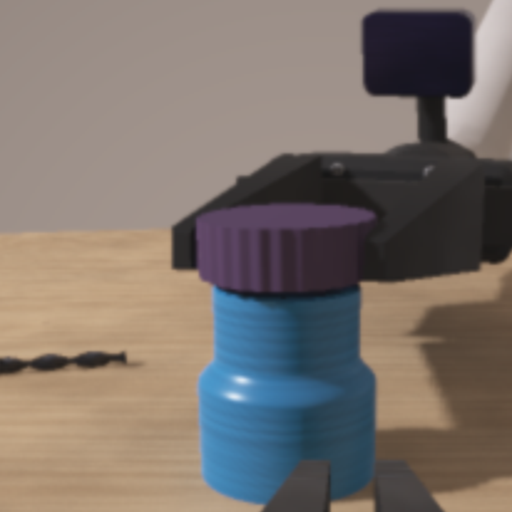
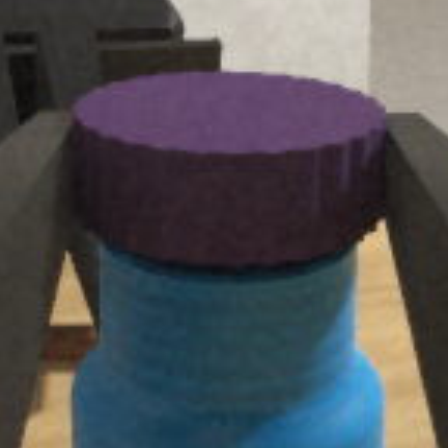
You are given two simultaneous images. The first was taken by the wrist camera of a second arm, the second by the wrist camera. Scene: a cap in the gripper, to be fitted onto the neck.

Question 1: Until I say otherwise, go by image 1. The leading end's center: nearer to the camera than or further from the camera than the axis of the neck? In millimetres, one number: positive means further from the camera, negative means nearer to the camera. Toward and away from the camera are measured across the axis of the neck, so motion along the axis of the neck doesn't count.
0.1
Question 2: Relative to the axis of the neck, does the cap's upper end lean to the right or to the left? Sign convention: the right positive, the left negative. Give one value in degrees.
-1
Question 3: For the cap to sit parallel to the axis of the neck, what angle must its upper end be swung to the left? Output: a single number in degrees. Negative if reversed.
-1
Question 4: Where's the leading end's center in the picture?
(287, 272)
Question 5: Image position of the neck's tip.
(286, 283)
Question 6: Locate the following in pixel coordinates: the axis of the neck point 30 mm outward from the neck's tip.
(286, 161)
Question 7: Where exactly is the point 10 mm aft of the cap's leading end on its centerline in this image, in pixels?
(286, 232)
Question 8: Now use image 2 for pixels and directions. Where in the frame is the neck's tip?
(228, 224)
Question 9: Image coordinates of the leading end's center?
(227, 205)
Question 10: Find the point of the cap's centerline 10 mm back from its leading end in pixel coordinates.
(228, 136)
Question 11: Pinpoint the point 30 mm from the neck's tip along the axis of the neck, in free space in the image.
(229, 13)
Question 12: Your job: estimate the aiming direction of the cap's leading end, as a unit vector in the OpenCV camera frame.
[-0.01, 0.98, 0.18]
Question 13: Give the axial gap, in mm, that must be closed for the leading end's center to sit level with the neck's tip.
2.7 mm
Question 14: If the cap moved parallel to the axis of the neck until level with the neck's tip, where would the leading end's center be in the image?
(227, 224)
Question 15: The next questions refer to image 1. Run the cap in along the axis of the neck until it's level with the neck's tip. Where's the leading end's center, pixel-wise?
(287, 283)
